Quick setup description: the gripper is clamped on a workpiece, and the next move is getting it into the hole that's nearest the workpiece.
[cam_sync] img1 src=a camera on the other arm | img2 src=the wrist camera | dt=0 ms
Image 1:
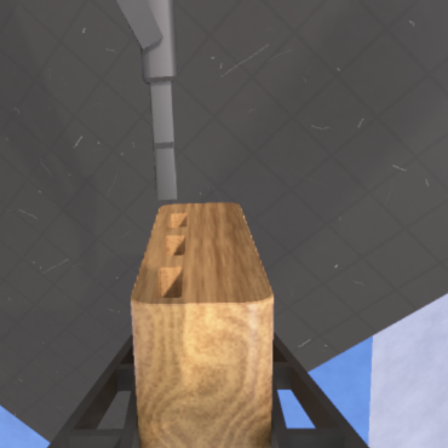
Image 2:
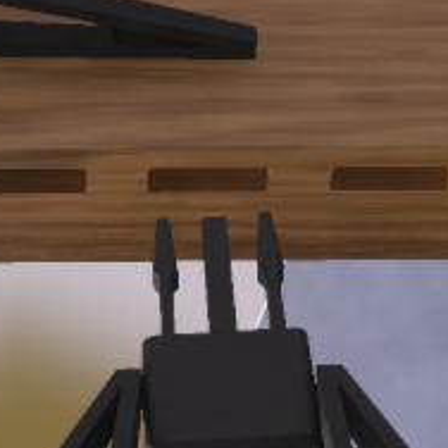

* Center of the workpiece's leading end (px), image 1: [166, 193]
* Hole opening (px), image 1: [174, 244]
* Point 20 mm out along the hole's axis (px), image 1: [172, 168]
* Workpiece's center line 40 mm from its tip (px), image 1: [156, 24]
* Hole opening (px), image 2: [209, 180]
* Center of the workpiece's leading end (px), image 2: [213, 226]
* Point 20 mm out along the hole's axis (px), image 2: [215, 260]
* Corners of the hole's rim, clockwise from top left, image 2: [147, 168], [271, 167], [269, 191], [147, 192]
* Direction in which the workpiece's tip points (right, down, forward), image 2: [-0.01, -0.74, 0.67]
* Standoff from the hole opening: 13.6 mm
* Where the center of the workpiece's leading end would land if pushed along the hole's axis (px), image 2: [209, 172]
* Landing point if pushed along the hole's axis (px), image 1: [168, 245]
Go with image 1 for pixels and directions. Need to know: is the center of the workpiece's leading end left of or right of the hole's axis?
Left
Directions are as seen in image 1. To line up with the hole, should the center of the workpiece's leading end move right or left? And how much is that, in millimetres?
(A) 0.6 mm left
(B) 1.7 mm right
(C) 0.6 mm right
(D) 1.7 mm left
B
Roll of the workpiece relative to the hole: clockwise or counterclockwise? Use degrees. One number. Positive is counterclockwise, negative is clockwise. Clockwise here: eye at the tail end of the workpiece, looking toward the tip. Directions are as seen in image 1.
4
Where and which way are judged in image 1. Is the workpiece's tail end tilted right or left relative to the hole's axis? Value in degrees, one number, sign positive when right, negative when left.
-1
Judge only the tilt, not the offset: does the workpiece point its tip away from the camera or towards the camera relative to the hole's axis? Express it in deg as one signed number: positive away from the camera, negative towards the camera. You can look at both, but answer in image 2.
1
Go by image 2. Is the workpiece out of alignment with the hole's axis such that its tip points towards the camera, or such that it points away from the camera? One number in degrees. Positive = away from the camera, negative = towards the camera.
1
